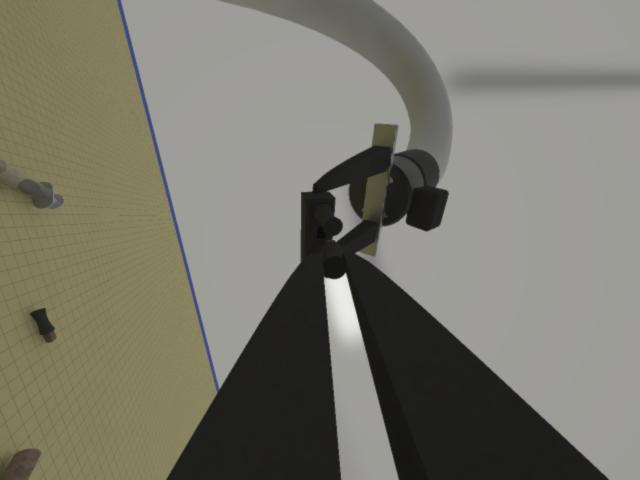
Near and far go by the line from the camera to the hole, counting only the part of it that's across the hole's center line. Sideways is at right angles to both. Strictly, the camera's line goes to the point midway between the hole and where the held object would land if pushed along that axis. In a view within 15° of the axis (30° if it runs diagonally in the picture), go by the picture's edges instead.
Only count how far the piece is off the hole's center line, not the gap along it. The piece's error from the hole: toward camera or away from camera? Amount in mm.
Toward camera, 1.1 mm.
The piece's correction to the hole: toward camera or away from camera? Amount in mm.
Away from camera, 1.1 mm.
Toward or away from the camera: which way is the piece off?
Toward the camera
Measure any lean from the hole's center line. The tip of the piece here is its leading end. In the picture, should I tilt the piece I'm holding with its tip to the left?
Yes
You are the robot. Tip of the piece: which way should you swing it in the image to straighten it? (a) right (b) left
b
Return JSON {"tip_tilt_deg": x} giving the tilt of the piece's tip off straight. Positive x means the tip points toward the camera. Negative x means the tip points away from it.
{"tip_tilt_deg": -15}
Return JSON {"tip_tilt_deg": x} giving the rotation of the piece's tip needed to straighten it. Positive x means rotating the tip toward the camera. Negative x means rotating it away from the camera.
{"tip_tilt_deg": 15}
